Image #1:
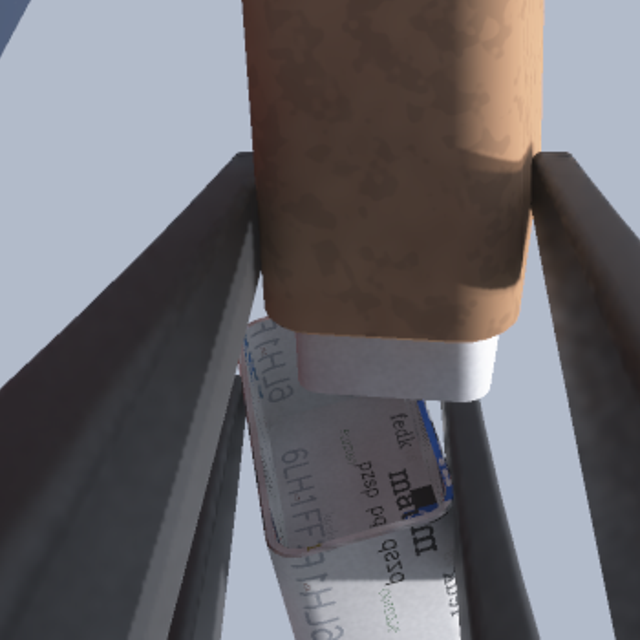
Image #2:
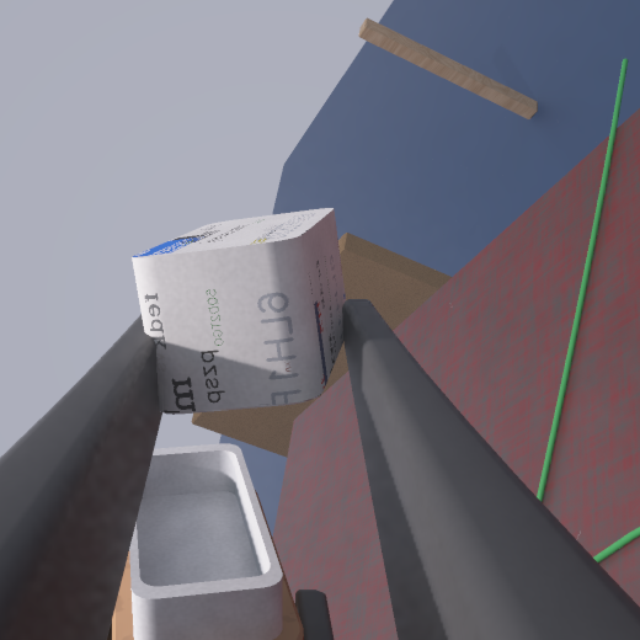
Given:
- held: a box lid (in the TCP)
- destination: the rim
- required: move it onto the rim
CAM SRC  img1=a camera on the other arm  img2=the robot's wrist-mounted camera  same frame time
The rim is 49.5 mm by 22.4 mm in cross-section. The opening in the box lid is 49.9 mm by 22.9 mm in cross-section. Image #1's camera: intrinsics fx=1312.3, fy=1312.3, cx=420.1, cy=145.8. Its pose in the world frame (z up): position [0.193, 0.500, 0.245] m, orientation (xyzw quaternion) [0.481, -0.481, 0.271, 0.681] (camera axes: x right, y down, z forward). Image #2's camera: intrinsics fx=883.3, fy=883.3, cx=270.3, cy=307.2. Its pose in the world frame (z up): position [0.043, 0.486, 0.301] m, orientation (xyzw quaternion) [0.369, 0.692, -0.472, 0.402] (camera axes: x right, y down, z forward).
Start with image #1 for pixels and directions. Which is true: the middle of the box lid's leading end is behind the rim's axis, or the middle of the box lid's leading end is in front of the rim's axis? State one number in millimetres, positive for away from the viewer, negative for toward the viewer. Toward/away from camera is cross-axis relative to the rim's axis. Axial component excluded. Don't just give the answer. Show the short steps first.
Image #1: leading end at (334, 407), rim at (419, 291)
Image #2: leading end at (265, 363), rim at (194, 508)
Let g be the gap along the axis, d the offset away from image #1's camera, and s the offset to the right in image #1
s ≈ -12.1 mm
In image #1 it looks 16.3 mm out along the axis: 0.87 g - 0.49 d - 0.02 s = 16.3
In image #2 it looks 23.8 mm out along the axis: 0.87 g + 0.48 d + 0.05 s = 23.8
Solving: g = 23.3 mm, d = 8.6 mm
Answer: 8.6
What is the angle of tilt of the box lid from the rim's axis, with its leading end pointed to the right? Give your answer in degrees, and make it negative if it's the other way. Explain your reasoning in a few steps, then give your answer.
Leading end at (334, 407)
20 mm back along its center line: (359, 507)
If it were straight, that would be at (340, 519)
The difference has a component of 19.0 px to the right
At about 6.68 px/mm, that's 19.0 / 6.68 = 2.8 mm
Its back end leans asin(2.8 / 20) = 8° that way, so its leading end points to the left
Answer: -8
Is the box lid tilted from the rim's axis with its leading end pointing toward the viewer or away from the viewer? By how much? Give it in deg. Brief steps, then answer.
Leading end at (334, 407)
20 mm back along its center line: (359, 507)
If it were straight, that would be at (340, 519)
The difference has a component of 9.5 px away from the viewer
At about 4.31 px/mm, that's 9.5 / 4.31 = 2.2 mm
Its back end leans asin(2.2 / 20) = 6° that way, so its leading end points toward the viewer
Answer: toward, 6°
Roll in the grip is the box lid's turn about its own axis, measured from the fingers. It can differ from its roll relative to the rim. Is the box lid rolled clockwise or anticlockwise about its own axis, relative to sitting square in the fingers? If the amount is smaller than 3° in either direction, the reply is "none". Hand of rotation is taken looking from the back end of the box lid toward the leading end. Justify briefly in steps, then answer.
Across its leading end, its midline runs from (248, 430) to (419, 384)
Square in the fingers, that would run from (247, 419) to (421, 394)
So it's rolled about 10° clockwise
Answer: clockwise
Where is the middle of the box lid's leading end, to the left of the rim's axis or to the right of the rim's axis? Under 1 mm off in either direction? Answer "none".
left
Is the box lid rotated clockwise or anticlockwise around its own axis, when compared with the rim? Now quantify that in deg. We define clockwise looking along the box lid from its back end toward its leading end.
clockwise, 20°
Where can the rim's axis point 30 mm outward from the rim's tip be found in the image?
(423, 479)
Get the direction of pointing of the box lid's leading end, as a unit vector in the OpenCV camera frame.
[-0.15, -0.86, -0.49]
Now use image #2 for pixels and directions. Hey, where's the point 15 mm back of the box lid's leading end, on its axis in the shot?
(253, 278)
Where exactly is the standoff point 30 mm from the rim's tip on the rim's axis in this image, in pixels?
(189, 342)
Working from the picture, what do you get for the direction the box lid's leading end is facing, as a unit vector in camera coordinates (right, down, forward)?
[0.14, 0.98, 0.17]
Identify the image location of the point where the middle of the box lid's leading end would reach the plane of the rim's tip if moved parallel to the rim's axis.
(266, 484)
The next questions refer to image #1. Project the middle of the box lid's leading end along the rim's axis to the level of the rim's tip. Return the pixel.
(327, 263)
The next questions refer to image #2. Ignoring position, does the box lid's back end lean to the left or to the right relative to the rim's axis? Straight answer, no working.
left
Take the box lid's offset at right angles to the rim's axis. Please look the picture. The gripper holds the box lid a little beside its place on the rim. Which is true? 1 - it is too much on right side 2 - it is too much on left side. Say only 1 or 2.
1
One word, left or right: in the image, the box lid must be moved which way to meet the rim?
left
